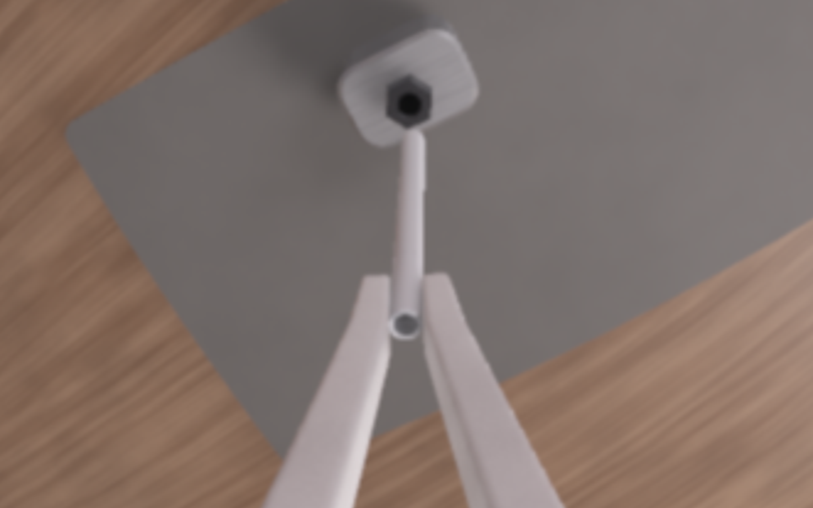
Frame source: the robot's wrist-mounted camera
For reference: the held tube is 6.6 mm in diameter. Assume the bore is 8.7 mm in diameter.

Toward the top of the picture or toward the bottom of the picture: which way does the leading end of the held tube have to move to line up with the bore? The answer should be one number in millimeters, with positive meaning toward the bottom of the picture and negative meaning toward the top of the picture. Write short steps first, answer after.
Tip at x=412, y=139, bore at x=409, y=105
Gap along the axis ≈ 29.7 mm
Pushed straight in, it lands at x=411, y=115
Its miss has a component of 9.6 px toward the bottom of the picture
Scale that way ≈ 2.73 px/mm
Offset = 9.6 / 2.73 = 3.5 mm
Answer: -3.5
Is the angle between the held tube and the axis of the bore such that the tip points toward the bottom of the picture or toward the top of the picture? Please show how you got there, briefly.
Tip at x=412, y=139
50 mm back along its center line: x=410, y=199
If it were straight, that would be at x=416, y=194
The difference has a component of 5.1 px toward the bottom of the picture
At about 3.53 px/mm, that's 5.1 / 3.53 = 1.4 mm
Its rear end leans asin(1.4 / 50) = 2° that way, so its tip points toward the top of the picture
Answer: up
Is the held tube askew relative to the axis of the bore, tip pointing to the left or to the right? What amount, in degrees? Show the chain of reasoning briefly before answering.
Tip at x=412, y=139
50 mm back along its center line: x=410, y=199
If it were straight, that would be at x=416, y=194
The difference has a component of 5.8 px to the left
At about 3.79 px/mm, that's 5.8 / 3.79 = 1.5 mm
Its rear end leans asin(1.5 / 50) = 2° that way, so its tip points to the right
Answer: 2 degrees right
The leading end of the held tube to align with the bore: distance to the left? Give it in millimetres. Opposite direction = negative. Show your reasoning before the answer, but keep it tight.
Tip at x=412, y=139, bore at x=409, y=105
Gap along the axis ≈ 29.7 mm
Pushed straight in, it lands at x=411, y=115
Its miss has a component of 2.0 px to the right
Scale that way ≈ 2.83 px/mm
Offset = 2.0 / 2.83 = 0.7 mm
Answer: 0.7
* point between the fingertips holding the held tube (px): x=405, y=294
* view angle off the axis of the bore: 15 degrees
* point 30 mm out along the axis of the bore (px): x=410, y=129
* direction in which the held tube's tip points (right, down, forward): [0.04, -0.22, 0.97]
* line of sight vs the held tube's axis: 19 degrees
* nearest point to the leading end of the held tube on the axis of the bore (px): x=410, y=128
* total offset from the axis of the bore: 3.6 mm
